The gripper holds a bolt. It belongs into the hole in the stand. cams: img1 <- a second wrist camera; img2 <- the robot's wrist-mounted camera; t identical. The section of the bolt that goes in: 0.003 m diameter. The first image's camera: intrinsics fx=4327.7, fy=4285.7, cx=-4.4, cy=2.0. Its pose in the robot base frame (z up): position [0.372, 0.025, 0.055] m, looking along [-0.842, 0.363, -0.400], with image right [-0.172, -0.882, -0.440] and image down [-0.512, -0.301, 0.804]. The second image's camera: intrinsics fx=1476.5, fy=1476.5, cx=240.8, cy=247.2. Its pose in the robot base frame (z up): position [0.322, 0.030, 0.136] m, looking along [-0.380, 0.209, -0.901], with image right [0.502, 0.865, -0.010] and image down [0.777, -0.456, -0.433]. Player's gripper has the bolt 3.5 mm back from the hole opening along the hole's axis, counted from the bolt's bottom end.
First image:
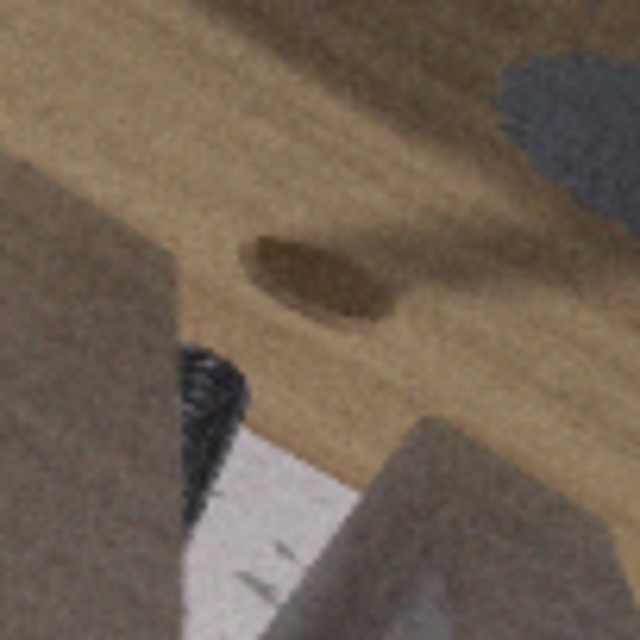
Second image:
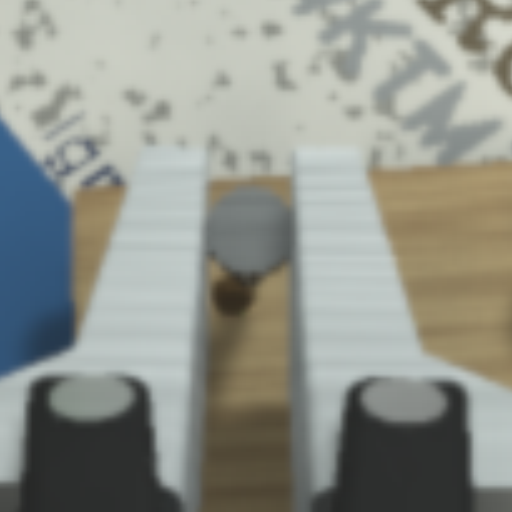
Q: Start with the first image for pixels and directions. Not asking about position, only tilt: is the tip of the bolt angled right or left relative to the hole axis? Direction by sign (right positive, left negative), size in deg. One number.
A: -2

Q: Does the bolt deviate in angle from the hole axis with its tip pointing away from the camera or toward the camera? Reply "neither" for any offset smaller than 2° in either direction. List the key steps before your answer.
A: If it were straight, the bolt would be seen about 70° from end-on
It's seen about 57° from end-on
Its rear end leans 70 - 57 = 13° toward the camera, so its tip points away from the camera
Answer: away

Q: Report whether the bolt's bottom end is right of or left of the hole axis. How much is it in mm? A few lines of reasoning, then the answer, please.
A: Tip at x=199, y=376, hole at x=320, y=288
Gap along the axis ≈ 3.5 mm
Pushed straight in, it lands at x=256, y=262
Its miss has a component of 68.1 px left
Scale that way ≈ 39.21 px/mm
Offset = 68.1 / 39.21 = 1.7 mm
Answer: left, 1.7 mm

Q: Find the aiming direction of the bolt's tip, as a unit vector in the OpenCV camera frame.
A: [0.37, -0.71, 0.60]

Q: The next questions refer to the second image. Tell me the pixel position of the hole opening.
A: x=232, y=295

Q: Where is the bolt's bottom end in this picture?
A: x=250, y=271

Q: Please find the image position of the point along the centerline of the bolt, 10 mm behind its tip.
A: x=250, y=247

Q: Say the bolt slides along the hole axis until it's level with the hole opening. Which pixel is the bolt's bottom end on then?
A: x=250, y=287
